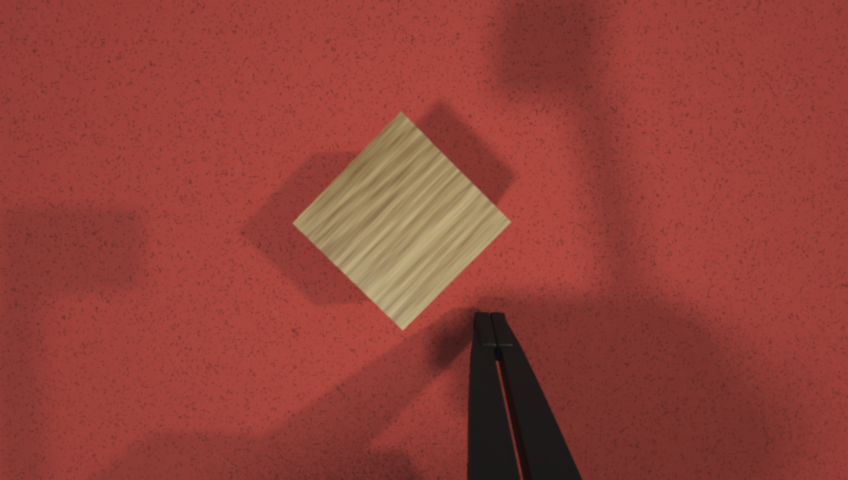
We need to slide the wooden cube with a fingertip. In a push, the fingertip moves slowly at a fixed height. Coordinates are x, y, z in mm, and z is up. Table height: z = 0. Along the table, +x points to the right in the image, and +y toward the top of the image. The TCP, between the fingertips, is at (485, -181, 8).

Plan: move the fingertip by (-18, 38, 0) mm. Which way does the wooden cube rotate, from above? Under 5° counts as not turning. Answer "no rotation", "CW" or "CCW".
CCW

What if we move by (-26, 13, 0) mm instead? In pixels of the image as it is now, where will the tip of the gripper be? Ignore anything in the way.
(426, 290)
